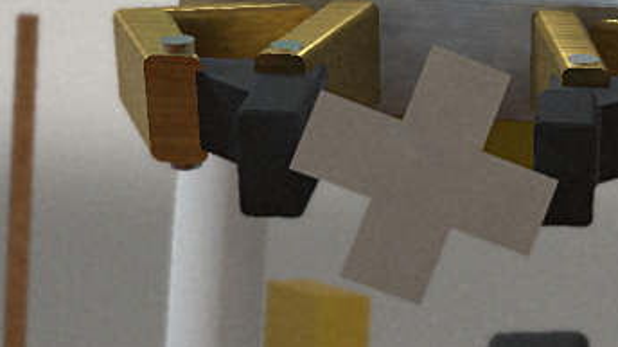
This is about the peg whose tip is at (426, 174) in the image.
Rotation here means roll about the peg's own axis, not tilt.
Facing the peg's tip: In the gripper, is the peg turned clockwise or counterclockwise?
Clockwise
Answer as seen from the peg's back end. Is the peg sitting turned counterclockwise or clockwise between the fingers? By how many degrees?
Counterclockwise, 19°
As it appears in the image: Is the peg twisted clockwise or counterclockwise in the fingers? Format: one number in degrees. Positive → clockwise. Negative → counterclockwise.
19
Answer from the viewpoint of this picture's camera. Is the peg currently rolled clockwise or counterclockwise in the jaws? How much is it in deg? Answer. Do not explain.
Clockwise, 19°
